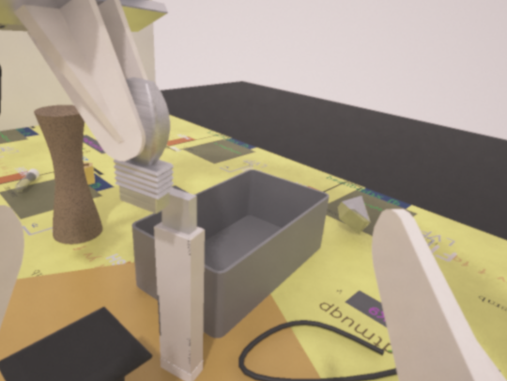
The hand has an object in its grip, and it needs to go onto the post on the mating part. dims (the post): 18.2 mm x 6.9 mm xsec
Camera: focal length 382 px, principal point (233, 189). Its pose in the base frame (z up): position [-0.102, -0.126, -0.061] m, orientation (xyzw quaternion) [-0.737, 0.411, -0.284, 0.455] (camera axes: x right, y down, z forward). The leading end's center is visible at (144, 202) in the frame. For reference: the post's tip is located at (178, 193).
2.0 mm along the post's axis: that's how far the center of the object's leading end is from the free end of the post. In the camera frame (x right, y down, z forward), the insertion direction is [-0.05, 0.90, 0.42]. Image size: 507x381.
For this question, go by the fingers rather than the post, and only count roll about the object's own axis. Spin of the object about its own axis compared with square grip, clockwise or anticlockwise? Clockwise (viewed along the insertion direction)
clockwise

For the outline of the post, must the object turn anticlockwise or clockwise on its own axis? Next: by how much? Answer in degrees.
clockwise, 3°

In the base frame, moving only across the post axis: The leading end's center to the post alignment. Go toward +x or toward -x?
+x

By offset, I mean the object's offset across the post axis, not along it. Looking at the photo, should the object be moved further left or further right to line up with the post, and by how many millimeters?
Further right, 17.0 mm

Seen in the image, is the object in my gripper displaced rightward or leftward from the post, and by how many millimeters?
Leftward, 17.0 mm

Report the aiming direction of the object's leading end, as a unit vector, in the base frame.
[0.03, 0.05, -1.00]

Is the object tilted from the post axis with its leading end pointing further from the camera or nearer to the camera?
further

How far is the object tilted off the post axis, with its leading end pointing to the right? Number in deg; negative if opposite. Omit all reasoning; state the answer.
-1

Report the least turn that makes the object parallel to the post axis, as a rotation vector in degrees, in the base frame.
[-3, 2, 0]

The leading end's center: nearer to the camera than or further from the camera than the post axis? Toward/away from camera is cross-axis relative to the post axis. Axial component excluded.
nearer

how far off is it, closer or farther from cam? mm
closer, 12.6 mm

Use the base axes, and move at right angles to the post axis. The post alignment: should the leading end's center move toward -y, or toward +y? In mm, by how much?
-y, 4.7 mm
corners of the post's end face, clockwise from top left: (160, 191), (169, 187), (196, 195), (188, 200)
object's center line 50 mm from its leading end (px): (141, 100)
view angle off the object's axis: 60°
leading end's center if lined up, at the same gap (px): (178, 190)
